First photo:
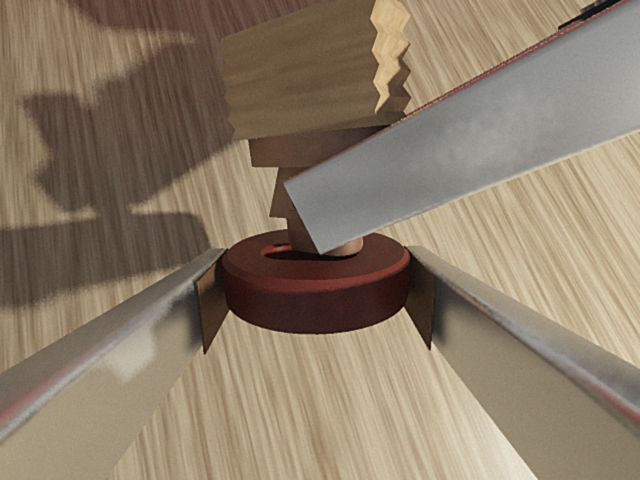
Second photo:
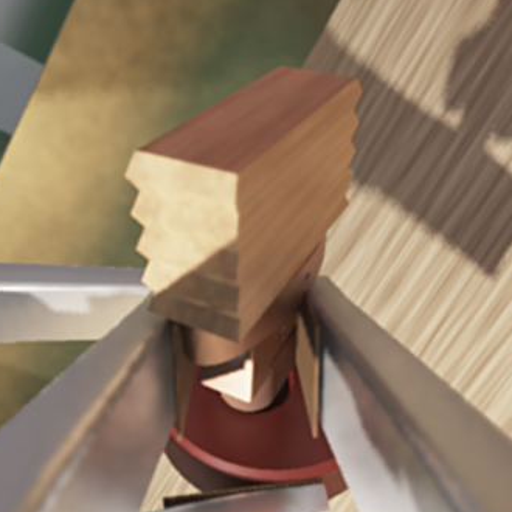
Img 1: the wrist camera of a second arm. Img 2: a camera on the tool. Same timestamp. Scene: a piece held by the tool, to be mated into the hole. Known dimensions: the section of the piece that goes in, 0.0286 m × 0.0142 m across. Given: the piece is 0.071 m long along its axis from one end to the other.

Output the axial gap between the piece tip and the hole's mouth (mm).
1.0 mm
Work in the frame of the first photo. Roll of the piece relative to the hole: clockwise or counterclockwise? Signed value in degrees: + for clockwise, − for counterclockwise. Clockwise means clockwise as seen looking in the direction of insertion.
29
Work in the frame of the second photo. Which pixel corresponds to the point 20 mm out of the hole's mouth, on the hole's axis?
[255, 307]
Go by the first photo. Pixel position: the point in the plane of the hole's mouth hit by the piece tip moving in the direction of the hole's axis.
[325, 249]
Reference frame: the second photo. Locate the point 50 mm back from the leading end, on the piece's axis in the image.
[262, 206]
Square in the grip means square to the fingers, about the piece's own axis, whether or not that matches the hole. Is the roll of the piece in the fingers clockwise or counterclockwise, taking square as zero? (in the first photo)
Clockwise
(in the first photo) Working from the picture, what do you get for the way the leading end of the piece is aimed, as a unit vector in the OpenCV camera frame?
[0.09, 0.96, 0.28]
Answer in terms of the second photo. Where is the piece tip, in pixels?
[261, 372]
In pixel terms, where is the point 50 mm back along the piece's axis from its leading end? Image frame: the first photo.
[311, 96]
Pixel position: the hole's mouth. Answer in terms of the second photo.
[254, 360]
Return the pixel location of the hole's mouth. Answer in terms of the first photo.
[309, 251]
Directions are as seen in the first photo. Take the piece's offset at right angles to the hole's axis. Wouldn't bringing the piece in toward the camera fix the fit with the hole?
Yes
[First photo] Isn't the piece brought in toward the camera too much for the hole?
No
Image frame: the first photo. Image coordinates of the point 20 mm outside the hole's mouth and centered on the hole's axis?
[308, 194]
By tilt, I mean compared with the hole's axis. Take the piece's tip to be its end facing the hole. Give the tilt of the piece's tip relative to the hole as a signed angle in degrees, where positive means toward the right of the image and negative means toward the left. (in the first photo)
+4°
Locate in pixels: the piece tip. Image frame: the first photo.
[325, 247]
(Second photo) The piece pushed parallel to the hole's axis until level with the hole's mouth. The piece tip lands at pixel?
[261, 375]
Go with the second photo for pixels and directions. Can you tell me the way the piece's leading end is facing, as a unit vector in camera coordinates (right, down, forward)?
[-0.01, 0.80, 0.60]
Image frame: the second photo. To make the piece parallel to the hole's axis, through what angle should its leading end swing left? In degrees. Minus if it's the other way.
1
